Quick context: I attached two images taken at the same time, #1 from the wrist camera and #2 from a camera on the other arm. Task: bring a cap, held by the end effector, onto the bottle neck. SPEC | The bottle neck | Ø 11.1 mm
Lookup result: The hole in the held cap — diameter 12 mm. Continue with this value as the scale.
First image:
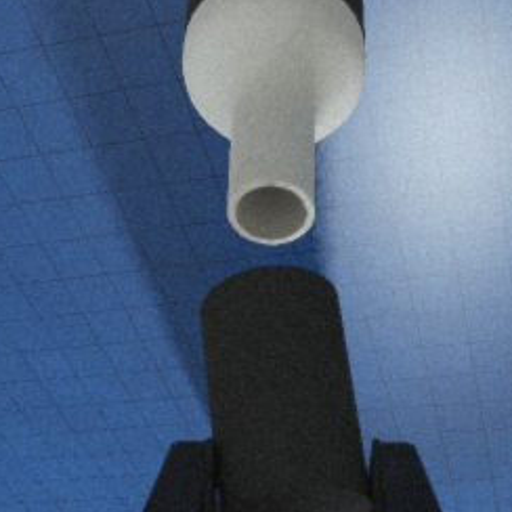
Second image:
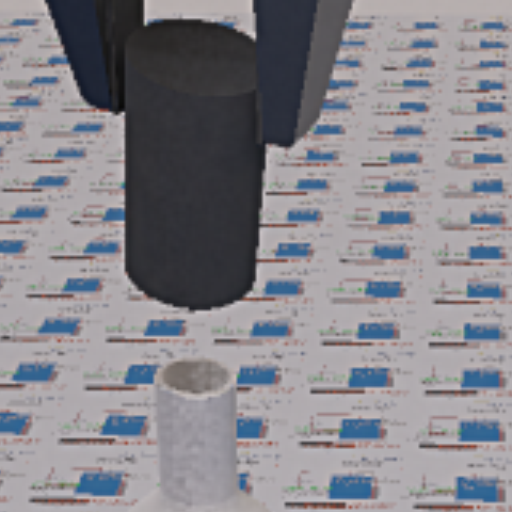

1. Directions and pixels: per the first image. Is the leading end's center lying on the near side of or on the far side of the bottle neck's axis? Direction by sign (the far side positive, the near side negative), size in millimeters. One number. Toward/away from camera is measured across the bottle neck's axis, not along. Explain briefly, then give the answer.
The first image: leading end at (269, 306), bottle neck at (271, 213)
The second image: leading end at (190, 271), bottle neck at (195, 376)
Let g be the gap along the axis, d the offset away from the first image's camera, and s the offset to the right in the first image
s ≈ 0.0 mm
In the first image it looks 10.6 mm out along the axis: 0.7 g + 0.72 d = 10.6
In the second image it looks 12.8 mm out along the axis: 0.88 g - 0.43 d - 0.21 s = 12.8
Solving: g = 14.7 mm, d = 0.4 mm
Answer: 0.4
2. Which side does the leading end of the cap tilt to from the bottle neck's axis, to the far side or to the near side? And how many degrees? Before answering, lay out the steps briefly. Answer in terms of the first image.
If it were straight, the cap would be seen about 49° from end-on
It's seen about 56° from end-on
Its rear end leans 56 - 49 = 7° to the far side, so its leading end points to the near side
Answer: 7 degrees to the near side
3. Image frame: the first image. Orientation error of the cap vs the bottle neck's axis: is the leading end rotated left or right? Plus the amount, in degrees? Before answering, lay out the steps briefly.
Leading end at (269, 306)
20 mm back along its center line: (289, 456)
If it were straight, that would be at (266, 446)
The difference has a component of 23.6 px right
At about 9.05 px/mm, that's 23.6 / 9.05 = 2.6 mm
Its rear end leans asin(2.6 / 20) = 7° that way, so its leading end points left
Answer: 7 degrees left
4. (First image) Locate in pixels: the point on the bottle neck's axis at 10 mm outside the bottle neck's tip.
(269, 273)
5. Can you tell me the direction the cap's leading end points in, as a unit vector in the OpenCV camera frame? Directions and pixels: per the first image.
[-0.12, -0.92, 0.38]
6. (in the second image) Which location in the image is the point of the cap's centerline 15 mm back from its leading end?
(195, 161)
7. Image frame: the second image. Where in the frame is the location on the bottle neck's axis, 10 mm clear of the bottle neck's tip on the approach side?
(193, 305)
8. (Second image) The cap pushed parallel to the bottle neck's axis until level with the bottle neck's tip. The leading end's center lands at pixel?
(194, 377)
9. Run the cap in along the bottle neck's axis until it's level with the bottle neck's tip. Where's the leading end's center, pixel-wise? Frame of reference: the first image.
(271, 216)
